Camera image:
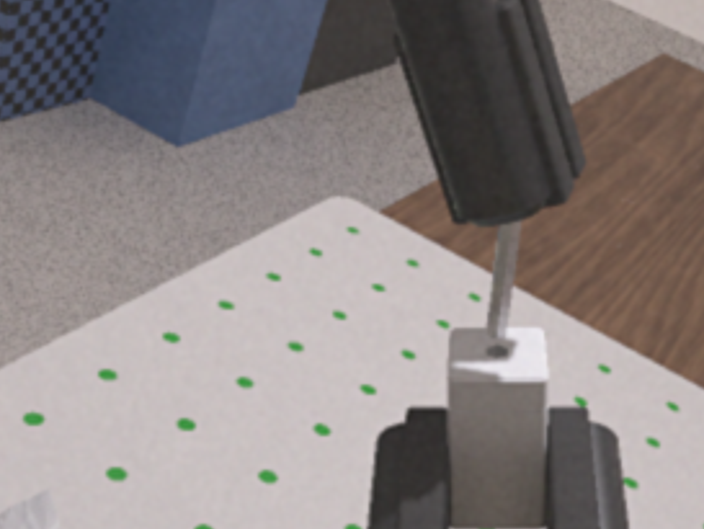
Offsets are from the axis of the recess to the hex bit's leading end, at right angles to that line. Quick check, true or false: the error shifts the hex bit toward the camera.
False

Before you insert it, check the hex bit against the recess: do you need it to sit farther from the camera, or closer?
Closer

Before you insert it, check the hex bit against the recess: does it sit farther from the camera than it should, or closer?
Farther

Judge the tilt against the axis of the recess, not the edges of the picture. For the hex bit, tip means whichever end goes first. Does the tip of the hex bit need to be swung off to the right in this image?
Yes.
